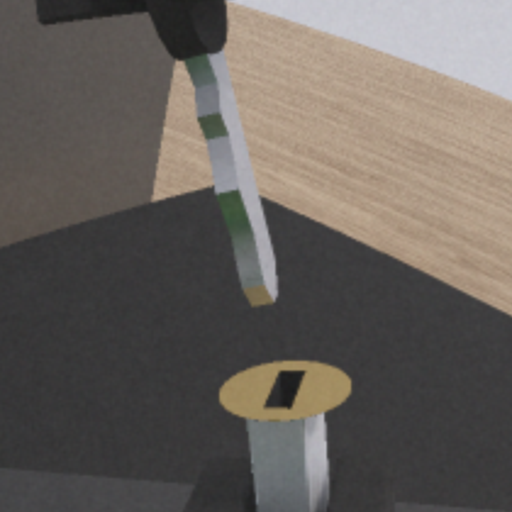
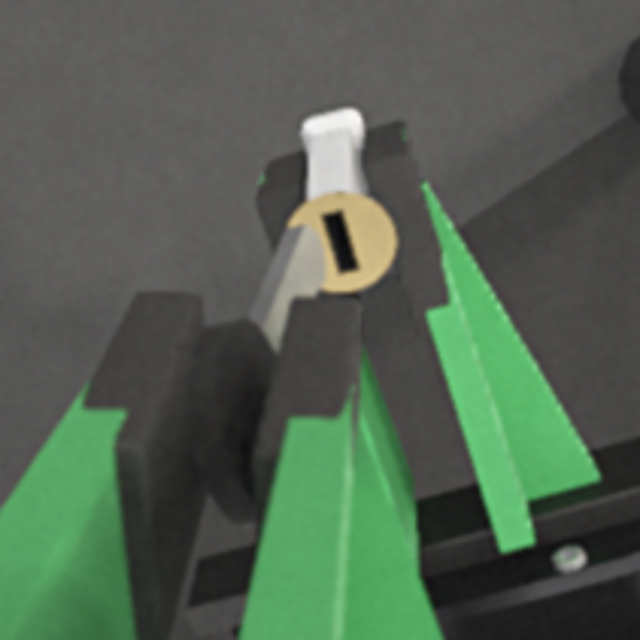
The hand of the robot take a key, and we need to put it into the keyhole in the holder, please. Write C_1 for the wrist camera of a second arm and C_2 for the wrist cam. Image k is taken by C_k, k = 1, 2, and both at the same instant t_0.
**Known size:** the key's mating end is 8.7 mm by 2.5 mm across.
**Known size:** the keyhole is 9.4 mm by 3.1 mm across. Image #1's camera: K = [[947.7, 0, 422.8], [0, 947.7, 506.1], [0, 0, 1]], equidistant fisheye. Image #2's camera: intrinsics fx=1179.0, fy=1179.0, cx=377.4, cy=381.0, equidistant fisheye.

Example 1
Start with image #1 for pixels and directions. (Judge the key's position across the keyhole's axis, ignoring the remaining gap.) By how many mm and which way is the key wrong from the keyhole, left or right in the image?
1 mm left

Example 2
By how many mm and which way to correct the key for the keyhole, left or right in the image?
1 mm right

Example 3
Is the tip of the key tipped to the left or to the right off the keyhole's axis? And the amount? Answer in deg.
9° right

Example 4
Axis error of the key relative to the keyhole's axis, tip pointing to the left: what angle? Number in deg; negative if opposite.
-9

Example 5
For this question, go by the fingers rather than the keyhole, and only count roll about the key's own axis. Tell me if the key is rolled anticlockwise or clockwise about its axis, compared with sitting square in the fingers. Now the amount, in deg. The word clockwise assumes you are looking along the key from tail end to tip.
19° anticlockwise

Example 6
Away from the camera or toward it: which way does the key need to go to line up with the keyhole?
toward

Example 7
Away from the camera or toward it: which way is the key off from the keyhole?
away
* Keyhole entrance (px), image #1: (285, 389)
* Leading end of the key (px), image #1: (265, 300)
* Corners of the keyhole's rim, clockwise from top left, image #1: (279, 371), (306, 371), (291, 409), (262, 409)
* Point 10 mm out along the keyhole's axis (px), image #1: (278, 305)
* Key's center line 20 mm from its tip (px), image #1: (220, 127)
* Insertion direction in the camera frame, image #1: [0.01, 0.83, 0.56]
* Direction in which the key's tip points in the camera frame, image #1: [0.17, 0.82, 0.55]
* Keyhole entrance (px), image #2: (340, 242)
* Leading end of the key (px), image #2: (312, 245)
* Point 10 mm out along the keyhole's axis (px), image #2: (340, 275)
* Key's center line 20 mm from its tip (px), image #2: (280, 328)
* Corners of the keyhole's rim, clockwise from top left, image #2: (320, 214), (342, 208), (360, 270), (338, 275)
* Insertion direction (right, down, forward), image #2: [-0.03, -0.52, 0.85]
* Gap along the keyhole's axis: 9 mm
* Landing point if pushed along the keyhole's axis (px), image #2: (313, 217)
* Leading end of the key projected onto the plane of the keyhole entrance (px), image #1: (271, 371)

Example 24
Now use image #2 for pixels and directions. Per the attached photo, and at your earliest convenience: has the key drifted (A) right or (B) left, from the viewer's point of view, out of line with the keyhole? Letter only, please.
B

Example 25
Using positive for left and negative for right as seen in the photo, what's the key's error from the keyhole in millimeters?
+4 mm
